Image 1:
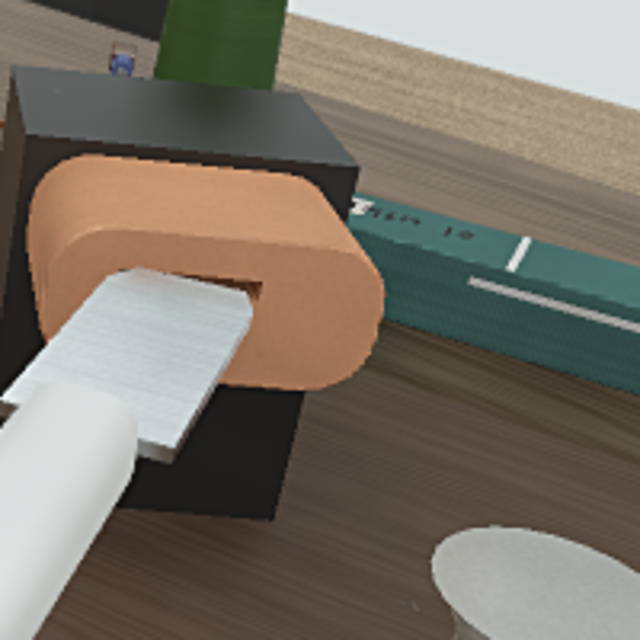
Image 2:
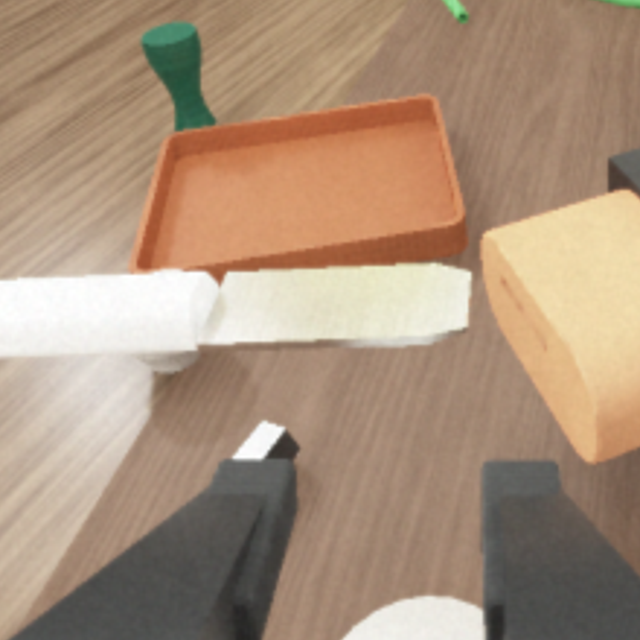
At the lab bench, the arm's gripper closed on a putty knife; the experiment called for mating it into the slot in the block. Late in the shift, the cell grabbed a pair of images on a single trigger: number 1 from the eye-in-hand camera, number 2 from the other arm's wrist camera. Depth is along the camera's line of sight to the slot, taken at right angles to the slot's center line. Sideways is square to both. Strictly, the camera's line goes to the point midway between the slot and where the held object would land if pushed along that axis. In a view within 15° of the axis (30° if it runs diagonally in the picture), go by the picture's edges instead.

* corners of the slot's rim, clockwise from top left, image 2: x=499, y=271, x=545, y=340, x=546, y=353, x=500, y=283
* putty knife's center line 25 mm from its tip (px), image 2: x=350, y=305
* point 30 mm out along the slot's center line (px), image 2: x=386, y=356
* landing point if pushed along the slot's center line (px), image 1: x=179, y=256
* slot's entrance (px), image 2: x=522, y=310
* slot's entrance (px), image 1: x=189, y=284
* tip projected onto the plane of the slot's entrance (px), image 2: x=515, y=285
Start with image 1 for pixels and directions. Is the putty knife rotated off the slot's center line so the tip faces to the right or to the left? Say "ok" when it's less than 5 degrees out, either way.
right
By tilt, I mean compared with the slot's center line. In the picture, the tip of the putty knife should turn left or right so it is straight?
left
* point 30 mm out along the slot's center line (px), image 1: x=224, y=368
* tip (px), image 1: x=190, y=282
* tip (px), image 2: x=469, y=300
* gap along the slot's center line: 10 mm
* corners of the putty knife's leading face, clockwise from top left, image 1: x=137, y=266, x=246, y=291, x=244, y=298, x=136, y=273
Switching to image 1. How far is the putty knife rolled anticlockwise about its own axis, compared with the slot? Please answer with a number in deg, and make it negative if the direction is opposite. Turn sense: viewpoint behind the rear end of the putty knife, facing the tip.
2
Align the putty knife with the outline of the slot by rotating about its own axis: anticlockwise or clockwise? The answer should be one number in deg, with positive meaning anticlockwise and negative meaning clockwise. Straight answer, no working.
-2
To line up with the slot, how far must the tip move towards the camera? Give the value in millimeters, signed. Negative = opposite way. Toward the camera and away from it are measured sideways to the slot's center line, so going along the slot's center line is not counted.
-5
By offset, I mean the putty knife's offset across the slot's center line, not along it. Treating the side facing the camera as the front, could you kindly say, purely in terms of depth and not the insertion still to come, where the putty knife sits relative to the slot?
In front of it
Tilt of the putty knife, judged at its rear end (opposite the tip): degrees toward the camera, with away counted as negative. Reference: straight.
13°
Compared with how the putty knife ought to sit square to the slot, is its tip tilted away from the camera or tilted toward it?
Away from the camera
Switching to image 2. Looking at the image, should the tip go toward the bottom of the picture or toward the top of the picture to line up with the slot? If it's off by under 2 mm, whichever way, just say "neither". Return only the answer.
down
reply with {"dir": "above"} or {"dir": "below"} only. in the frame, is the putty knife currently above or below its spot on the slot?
{"dir": "above"}
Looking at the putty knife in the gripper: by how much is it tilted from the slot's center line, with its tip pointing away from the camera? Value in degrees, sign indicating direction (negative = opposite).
-18
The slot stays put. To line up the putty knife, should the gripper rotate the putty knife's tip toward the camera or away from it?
Rotate the tip 18° away from the camera.
